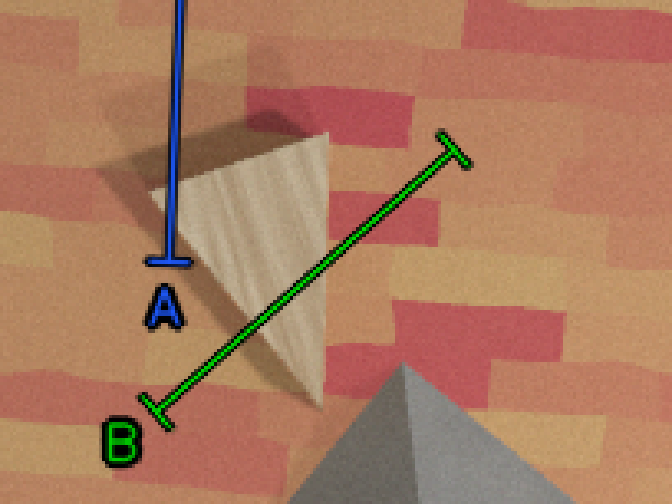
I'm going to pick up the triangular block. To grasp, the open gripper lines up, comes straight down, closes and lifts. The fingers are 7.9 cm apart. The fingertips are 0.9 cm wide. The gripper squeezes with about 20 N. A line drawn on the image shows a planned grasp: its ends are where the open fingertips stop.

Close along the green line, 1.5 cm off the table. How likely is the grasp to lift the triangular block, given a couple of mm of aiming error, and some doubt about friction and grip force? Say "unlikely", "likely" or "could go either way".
likely
